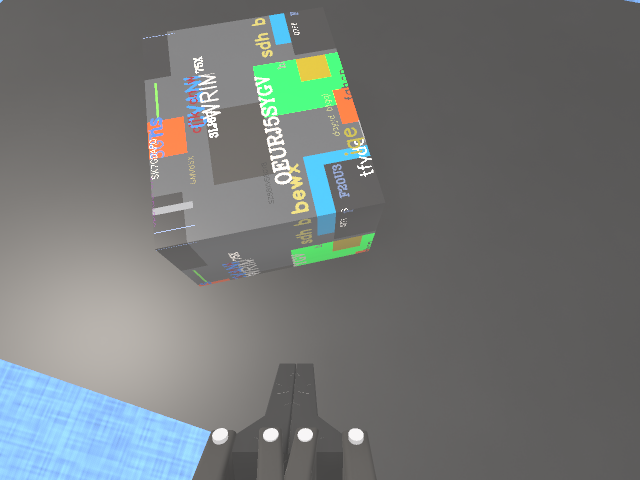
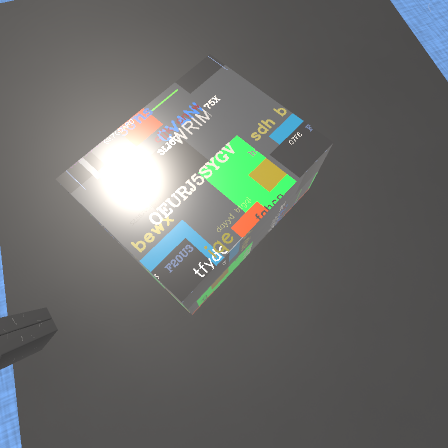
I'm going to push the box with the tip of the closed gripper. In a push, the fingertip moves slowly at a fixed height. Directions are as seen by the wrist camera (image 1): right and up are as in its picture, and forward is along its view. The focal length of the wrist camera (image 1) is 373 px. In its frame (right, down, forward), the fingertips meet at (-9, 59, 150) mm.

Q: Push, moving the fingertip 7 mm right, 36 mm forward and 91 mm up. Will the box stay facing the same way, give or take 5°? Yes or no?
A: No
